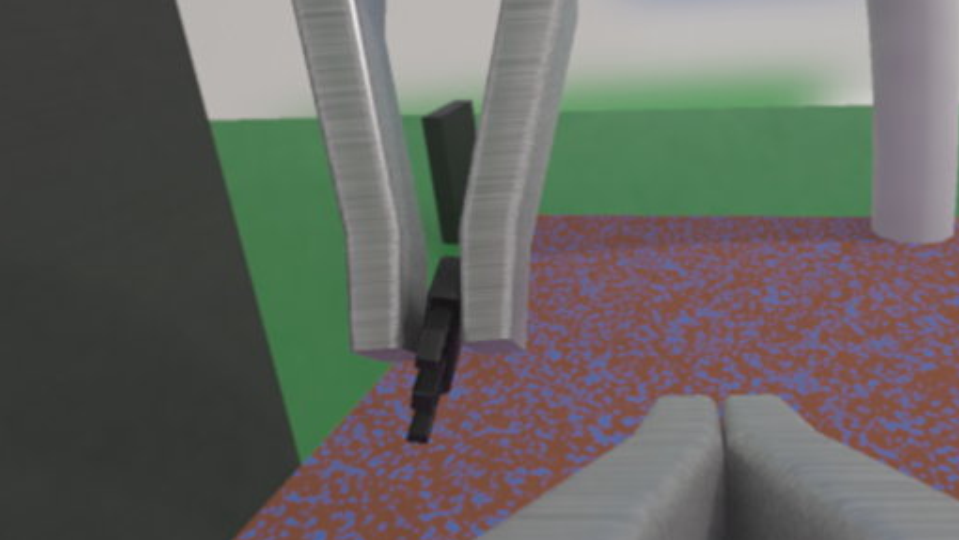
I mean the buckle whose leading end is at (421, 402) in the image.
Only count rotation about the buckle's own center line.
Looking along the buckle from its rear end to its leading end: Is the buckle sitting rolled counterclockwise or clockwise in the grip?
Counterclockwise

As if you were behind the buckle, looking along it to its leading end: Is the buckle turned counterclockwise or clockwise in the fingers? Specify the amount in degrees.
Counterclockwise, 16°

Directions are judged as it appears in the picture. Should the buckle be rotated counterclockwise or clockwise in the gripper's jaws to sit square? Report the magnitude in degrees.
Counterclockwise, 16°

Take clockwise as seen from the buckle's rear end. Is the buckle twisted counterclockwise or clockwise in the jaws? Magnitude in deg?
Counterclockwise, 16°
